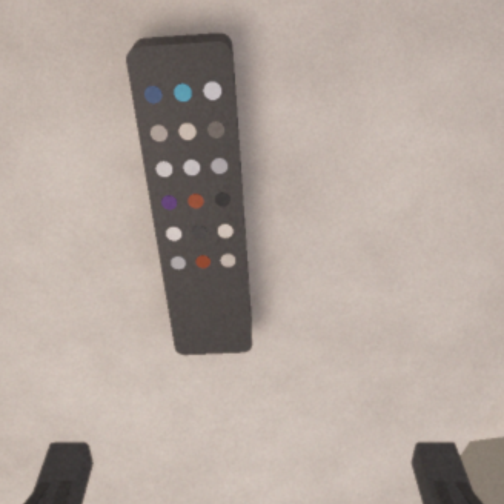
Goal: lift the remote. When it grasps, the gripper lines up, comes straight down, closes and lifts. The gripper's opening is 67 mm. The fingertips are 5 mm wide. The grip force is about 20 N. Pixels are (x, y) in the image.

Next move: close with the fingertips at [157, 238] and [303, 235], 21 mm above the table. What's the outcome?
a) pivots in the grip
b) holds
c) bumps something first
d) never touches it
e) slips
d
